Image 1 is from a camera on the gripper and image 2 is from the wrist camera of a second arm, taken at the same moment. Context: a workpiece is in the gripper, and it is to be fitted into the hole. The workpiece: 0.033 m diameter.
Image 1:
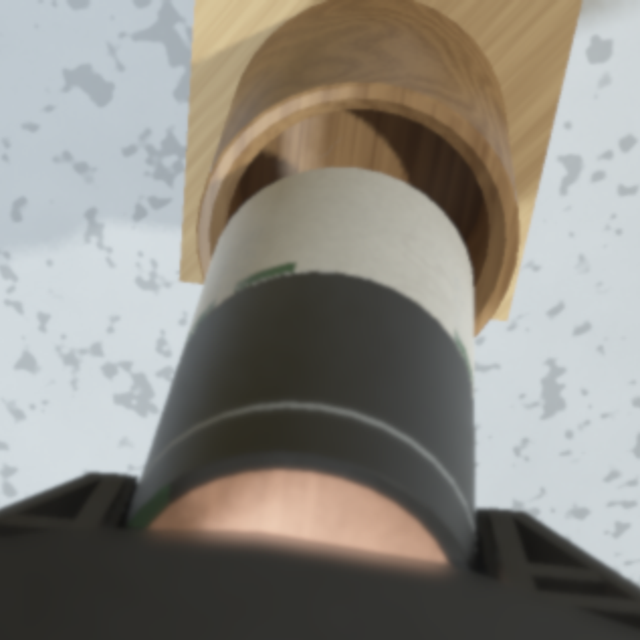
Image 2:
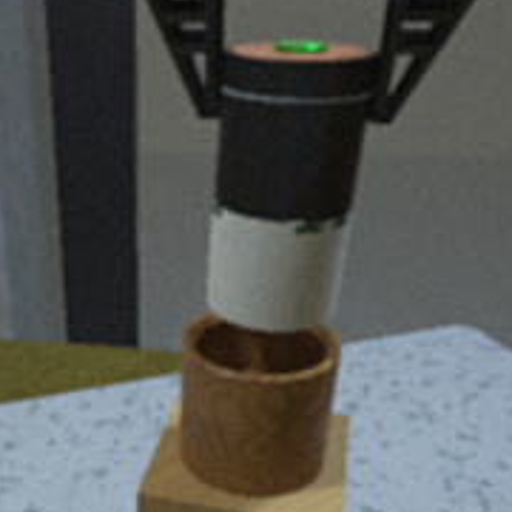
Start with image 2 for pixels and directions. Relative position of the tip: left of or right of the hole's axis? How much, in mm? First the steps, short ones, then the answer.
Tip at (269, 303), hole at (260, 338)
Gap along the axis ≈ 9.7 mm
Pushed straight in, it lands at (266, 336)
Its miss has a component of 5.8 px right
Scale that way ≈ 3.8 px/mm
Offset = 5.8 / 3.8 = 1.5 mm
So: Right, 1.5 mm
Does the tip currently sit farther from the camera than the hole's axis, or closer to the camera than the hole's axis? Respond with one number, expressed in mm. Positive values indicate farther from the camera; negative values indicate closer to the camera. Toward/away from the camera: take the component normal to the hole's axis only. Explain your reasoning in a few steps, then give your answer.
Image 2: tip at (269, 303), hole at (260, 338)
Image 1: tip at (339, 293), hole at (355, 246)
Let g be the gap along the axis, d the offset away from image 2's camera, and s the offset to the right in image 2
s ≈ 1.5 mm
In image 2 it looks 9.5 mm out along the axis: 0.89 g + 0.47 d = 9.5
In image 1 it looks 5.8 mm out along the axis: 0.42 g + 0.91 d + 0.03 s = 5.8
Solving: g = 9.7 mm, d = 1.8 mm
So: 1.8
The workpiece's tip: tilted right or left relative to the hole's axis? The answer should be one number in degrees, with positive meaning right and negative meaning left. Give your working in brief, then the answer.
Tip at (269, 303)
50 mm back along its center line: (293, 103)
If it were straight, that would be at (289, 103)
The difference has a component of 4.7 px right
At about 4.52 px/mm, that's 4.7 / 4.52 = 1.0 mm
Its tail end leans asin(1.0 / 50) = 1° that way, so its tip points left
So: -1
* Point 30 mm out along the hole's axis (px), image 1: (344, 362)
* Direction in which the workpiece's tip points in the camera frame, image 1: [0.14, -0.63, 0.76]
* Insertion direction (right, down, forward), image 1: [0.12, -0.63, 0.77]
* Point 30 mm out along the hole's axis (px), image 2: (270, 231)
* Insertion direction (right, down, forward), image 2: [0.02, 0.86, 0.51]
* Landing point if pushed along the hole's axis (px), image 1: (343, 259)
